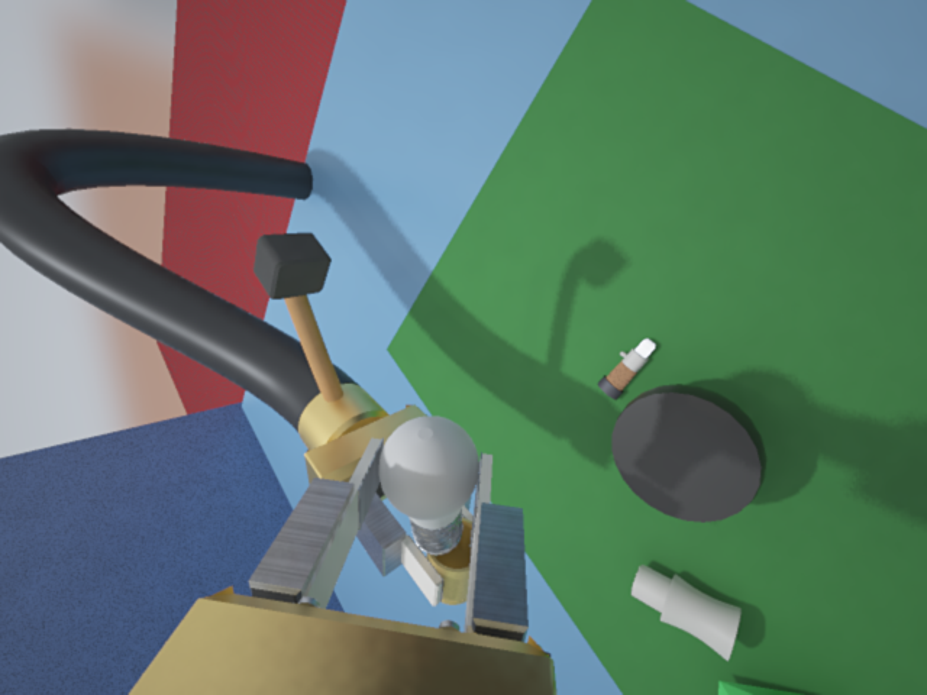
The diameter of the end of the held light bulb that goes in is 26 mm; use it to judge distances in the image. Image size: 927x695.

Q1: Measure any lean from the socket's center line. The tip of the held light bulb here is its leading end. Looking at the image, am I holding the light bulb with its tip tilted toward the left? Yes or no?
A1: No
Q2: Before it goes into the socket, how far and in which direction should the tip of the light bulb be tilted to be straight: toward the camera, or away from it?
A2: 7° toward the camera
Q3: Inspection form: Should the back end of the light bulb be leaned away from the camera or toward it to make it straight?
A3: The back end should be leaned 7° away from the camera.
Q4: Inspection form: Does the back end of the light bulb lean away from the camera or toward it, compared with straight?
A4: The back end leans 7° toward the camera.
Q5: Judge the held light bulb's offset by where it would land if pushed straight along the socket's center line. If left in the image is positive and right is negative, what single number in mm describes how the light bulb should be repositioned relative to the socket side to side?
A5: -10 mm
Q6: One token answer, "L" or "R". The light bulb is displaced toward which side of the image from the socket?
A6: L
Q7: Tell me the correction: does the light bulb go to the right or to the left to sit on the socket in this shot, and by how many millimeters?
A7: To the right, 10 millimeters
